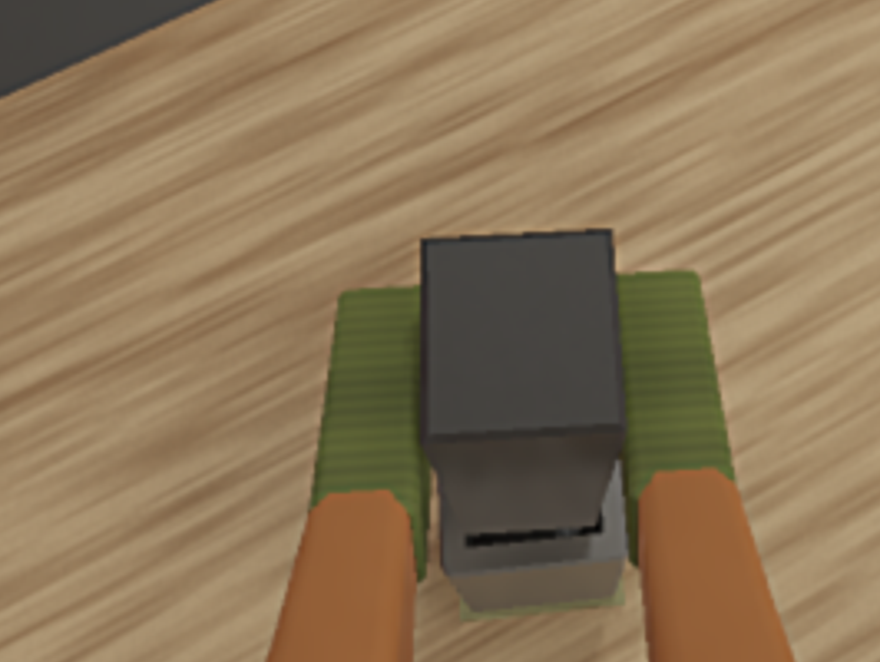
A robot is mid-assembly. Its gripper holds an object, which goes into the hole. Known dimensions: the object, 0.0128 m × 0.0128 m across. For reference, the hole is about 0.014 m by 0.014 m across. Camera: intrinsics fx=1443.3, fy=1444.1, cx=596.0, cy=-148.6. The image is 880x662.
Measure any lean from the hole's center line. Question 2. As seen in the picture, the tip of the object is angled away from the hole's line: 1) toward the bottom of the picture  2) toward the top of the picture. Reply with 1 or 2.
2
